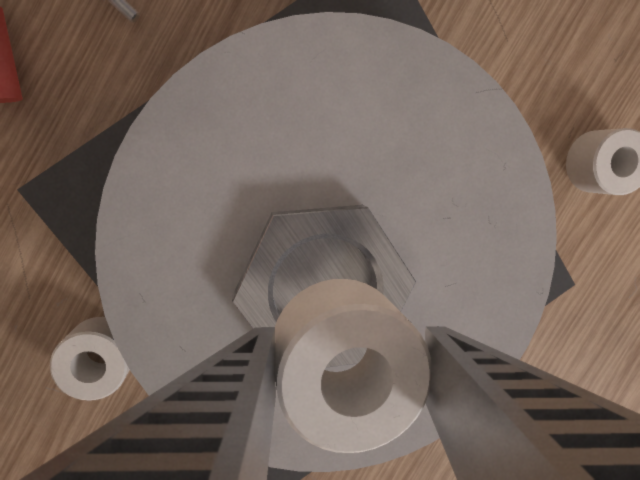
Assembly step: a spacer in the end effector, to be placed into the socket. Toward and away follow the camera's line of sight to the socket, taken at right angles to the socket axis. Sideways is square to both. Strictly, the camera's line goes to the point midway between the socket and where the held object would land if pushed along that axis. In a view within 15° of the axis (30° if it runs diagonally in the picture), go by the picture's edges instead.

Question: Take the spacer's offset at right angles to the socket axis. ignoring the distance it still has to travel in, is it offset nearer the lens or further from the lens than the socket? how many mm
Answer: nearer the lens, 2.4 mm

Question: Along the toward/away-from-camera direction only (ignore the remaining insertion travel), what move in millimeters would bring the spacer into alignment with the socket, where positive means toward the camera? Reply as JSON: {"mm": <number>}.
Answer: {"mm": -2.4}

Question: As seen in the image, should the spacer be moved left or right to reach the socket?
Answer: Right

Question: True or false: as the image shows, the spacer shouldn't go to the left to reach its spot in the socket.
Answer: True

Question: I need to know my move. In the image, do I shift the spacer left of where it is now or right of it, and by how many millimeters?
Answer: Right of it, 4.4 mm
